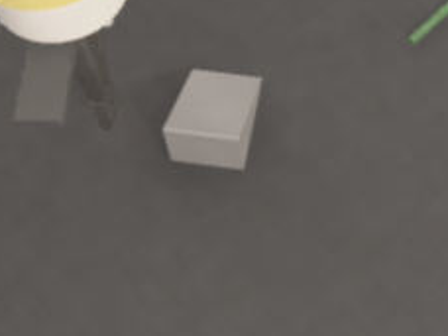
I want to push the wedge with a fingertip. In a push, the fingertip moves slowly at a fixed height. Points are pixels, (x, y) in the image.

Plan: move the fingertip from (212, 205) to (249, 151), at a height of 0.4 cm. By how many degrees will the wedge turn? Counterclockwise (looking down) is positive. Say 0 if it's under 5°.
31
